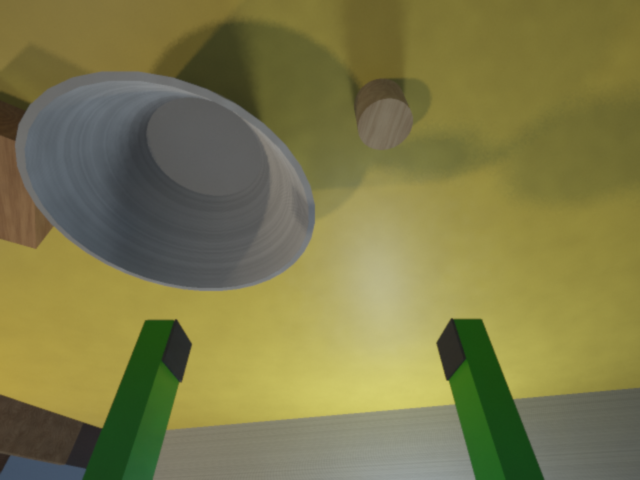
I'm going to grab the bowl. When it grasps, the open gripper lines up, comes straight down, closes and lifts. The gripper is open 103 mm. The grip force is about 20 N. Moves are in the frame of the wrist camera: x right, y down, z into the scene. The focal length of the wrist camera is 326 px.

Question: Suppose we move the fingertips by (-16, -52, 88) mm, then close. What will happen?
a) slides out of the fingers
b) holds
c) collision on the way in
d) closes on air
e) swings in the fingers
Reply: e

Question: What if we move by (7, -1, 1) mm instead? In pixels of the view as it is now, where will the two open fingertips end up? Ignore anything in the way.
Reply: (203, 329) and (457, 328)

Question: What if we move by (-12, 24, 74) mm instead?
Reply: (215, 336) and (380, 336)

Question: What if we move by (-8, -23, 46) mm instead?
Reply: (206, 264) and (396, 264)

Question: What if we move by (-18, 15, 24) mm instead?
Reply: (169, 348) and (386, 347)
